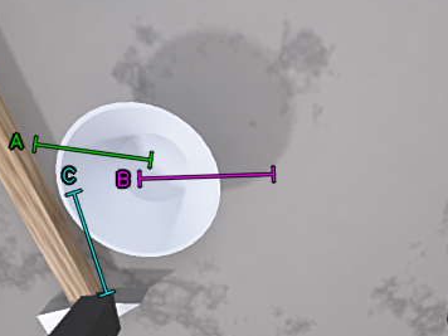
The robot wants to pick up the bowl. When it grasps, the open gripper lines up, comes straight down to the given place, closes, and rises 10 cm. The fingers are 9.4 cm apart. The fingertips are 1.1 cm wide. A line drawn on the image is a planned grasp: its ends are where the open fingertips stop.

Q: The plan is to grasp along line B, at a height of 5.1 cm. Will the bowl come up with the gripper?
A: No.
